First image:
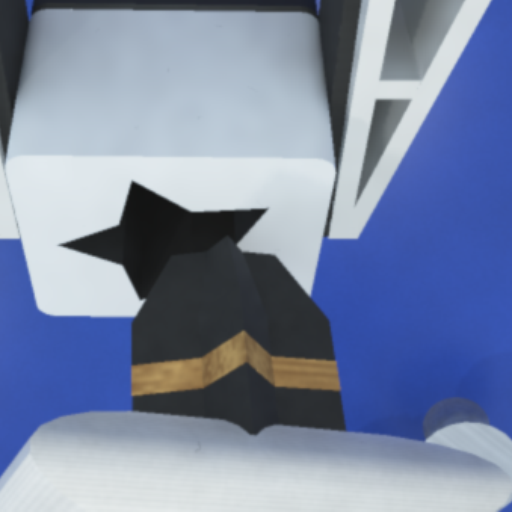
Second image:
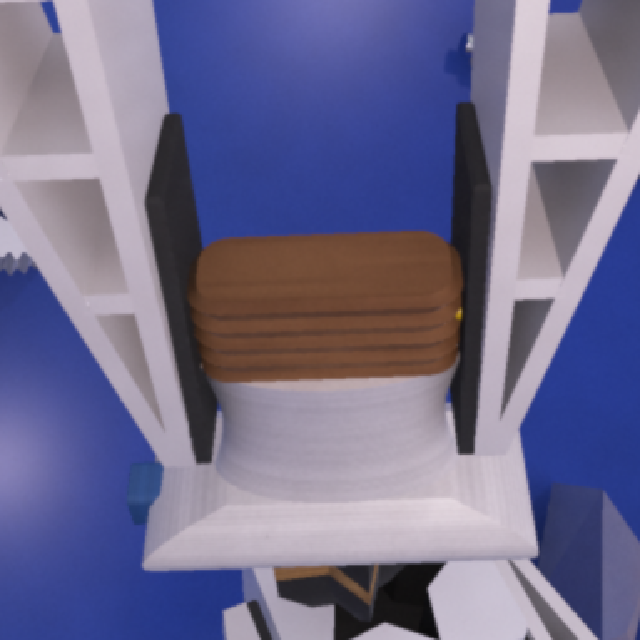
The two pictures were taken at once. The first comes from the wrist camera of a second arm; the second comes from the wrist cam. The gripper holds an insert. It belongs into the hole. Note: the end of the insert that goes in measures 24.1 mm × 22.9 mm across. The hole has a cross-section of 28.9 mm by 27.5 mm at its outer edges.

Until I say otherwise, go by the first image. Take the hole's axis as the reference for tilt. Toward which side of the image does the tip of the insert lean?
Left

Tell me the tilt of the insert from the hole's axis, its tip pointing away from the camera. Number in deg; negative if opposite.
-2.8

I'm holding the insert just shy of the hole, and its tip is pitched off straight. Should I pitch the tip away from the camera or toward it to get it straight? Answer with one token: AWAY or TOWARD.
AWAY

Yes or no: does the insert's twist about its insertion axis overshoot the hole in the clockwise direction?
Yes

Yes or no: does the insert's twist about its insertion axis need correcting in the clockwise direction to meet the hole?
No
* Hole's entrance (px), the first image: (171, 246)
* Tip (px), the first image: (221, 263)
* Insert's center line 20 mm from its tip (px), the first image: (234, 412)
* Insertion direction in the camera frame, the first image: [0.00, -0.78, 0.63]
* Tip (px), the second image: (345, 583)
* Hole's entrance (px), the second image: (379, 576)
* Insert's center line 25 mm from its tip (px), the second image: (340, 502)
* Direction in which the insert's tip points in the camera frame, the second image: [0.03, 0.66, 0.75]
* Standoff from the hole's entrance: 0.27 cm
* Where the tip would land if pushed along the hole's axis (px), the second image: (344, 591)
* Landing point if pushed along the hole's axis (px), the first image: (221, 245)
